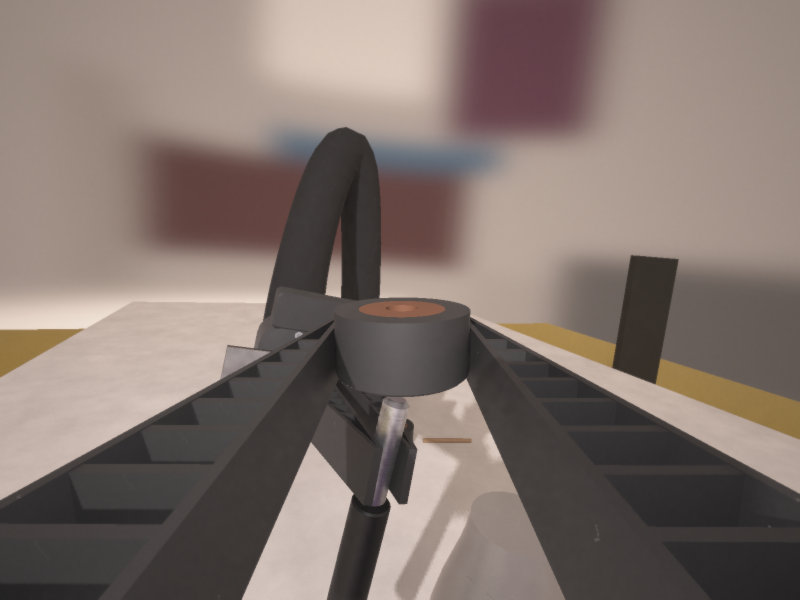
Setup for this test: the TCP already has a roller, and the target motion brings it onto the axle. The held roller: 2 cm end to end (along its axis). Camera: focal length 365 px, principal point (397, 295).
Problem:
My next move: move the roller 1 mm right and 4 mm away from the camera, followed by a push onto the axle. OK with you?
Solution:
No. Swing the roller's back end 14° right and 5° away from the camera, pivoting on its leading end. Then make that move, and guide it straight on.

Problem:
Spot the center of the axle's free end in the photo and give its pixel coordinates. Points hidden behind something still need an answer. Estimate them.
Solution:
(397, 398)

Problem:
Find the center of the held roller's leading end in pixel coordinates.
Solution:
(402, 370)

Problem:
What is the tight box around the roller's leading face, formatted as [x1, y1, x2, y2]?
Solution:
[336, 350, 468, 398]

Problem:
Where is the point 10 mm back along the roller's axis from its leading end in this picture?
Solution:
(402, 339)

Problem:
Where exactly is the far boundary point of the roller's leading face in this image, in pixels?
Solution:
(406, 350)

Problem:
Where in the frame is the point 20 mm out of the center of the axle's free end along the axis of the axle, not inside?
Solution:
(412, 339)

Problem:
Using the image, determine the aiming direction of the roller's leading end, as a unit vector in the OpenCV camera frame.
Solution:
[0.01, 0.99, 0.15]

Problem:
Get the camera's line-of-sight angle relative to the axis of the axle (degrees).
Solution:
69

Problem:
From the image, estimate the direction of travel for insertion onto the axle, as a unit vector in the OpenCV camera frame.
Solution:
[-0.24, 0.97, 0.09]

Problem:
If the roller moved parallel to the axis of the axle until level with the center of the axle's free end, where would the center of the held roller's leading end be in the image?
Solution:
(394, 402)

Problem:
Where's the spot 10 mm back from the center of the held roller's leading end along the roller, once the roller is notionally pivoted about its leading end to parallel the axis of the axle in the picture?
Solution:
(409, 339)
